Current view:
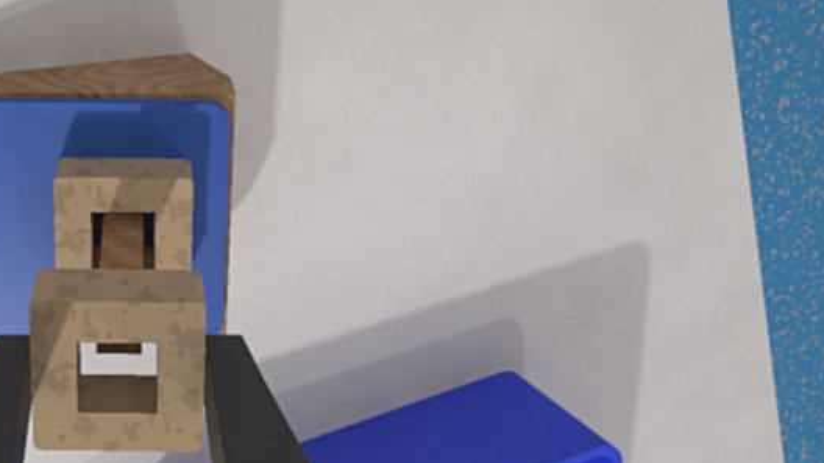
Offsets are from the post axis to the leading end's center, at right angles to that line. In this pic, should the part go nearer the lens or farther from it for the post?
Nearer

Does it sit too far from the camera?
Yes.
